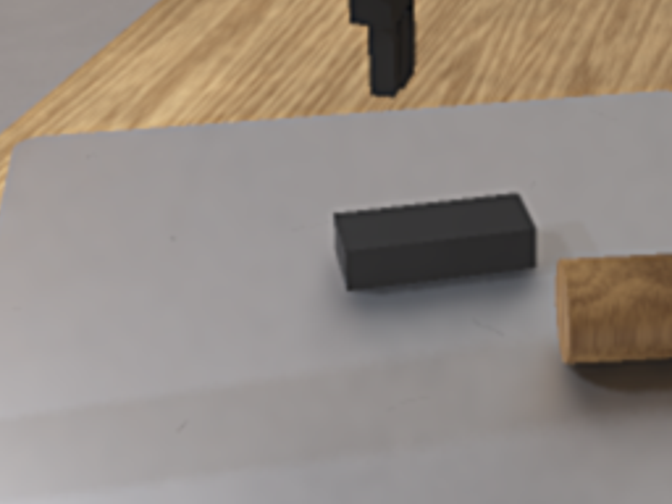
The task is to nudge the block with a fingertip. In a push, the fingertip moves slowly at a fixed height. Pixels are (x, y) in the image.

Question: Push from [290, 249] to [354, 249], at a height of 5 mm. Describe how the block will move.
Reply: It slides along with almost no turn.

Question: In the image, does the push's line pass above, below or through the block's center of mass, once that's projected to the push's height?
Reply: Through it

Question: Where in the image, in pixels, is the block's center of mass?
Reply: [434, 240]

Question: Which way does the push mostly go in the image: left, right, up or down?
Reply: right
